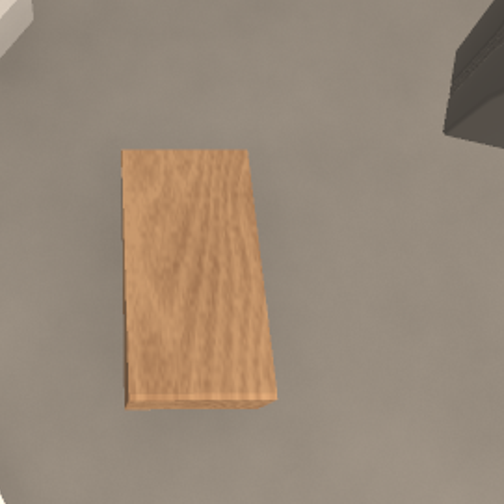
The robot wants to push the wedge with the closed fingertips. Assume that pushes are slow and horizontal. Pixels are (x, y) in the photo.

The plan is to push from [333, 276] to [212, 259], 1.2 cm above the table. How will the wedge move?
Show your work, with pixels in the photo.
In the photo, it goes mostly left.
The center of mass is at [192, 307].
The push's line passes above the center of mass.
Pushing left, above the center of mass, turns it counterclockwise.
Answer: It slides, and turns counterclockwise by about 25° (seen from above).
